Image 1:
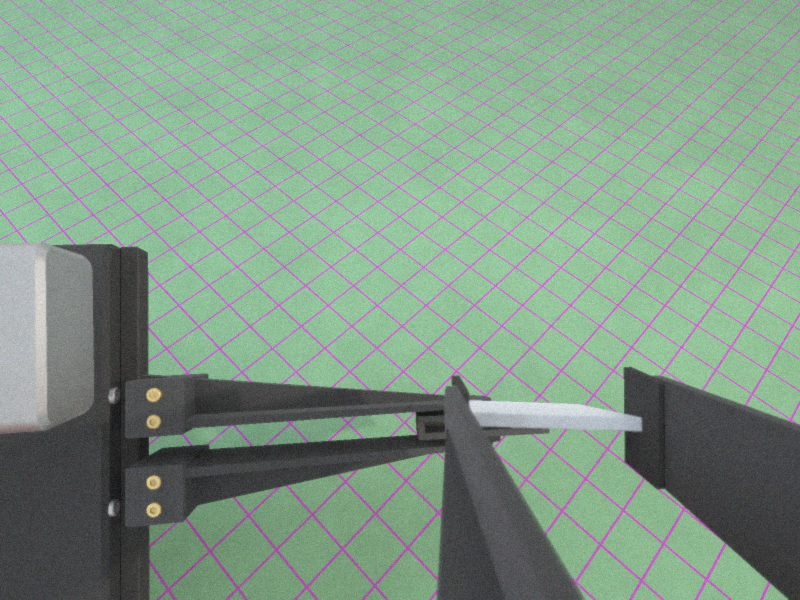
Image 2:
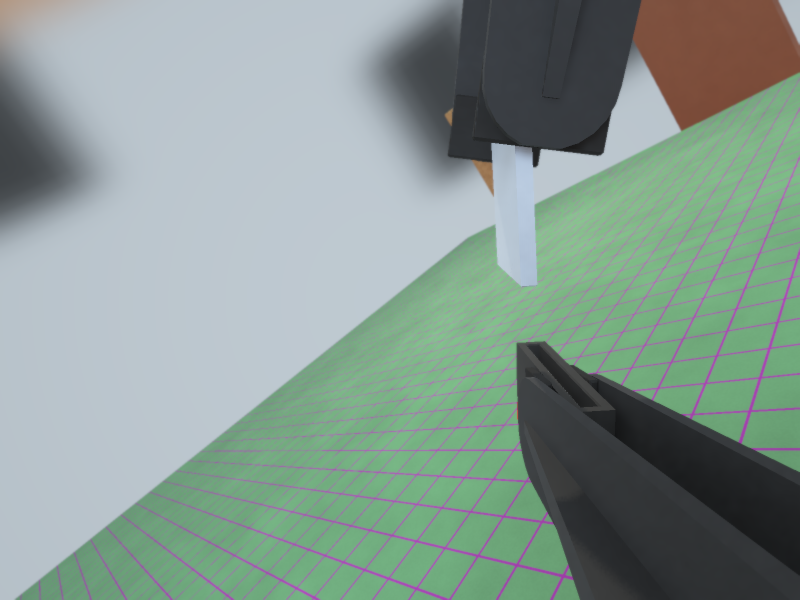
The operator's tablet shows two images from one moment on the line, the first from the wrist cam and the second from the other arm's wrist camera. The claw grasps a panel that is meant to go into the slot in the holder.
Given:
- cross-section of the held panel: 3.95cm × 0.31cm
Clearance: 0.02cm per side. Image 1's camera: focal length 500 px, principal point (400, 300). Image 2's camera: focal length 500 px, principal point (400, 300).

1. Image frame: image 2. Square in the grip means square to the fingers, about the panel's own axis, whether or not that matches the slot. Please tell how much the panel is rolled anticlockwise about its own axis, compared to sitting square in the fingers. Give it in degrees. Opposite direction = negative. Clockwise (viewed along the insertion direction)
-5
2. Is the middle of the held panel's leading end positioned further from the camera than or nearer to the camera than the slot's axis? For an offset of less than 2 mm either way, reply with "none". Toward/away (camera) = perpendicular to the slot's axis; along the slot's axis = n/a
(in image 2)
Further
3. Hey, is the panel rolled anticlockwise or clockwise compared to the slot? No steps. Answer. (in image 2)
Clockwise
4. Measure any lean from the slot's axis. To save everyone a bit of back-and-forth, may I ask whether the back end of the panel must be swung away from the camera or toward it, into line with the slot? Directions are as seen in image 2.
Toward
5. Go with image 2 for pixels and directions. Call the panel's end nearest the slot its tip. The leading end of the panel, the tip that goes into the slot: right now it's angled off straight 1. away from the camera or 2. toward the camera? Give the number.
2
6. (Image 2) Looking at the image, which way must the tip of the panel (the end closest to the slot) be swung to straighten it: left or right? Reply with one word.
left
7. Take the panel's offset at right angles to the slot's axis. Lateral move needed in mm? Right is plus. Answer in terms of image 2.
9.5 mm
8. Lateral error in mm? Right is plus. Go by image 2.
-9.5 mm
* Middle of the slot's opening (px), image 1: (483, 425)
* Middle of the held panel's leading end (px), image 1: (512, 407)
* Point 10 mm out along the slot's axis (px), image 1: (489, 430)
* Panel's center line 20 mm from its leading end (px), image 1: (533, 414)
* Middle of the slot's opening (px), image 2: (556, 370)
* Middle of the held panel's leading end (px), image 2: (514, 273)
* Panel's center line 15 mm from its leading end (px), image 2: (511, 207)
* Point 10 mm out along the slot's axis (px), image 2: (557, 327)
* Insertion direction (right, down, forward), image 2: [0.05, 0.98, 0.21]
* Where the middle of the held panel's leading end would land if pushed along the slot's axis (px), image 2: (514, 364)
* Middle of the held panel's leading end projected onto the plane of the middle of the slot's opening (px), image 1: (497, 399)
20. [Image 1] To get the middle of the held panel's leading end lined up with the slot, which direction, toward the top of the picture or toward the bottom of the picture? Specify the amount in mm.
8.7 mm down
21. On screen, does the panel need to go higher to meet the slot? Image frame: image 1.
No
